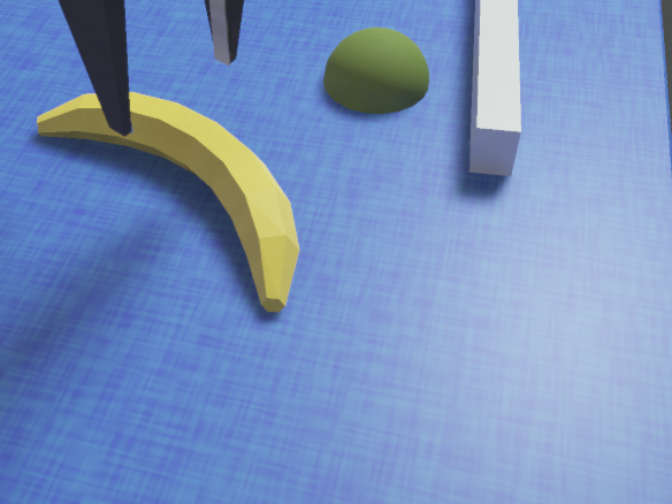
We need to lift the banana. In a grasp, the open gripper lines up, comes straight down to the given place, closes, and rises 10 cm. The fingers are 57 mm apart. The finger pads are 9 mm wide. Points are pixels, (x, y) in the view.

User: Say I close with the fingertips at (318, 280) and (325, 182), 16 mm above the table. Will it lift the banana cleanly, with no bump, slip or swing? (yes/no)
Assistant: no
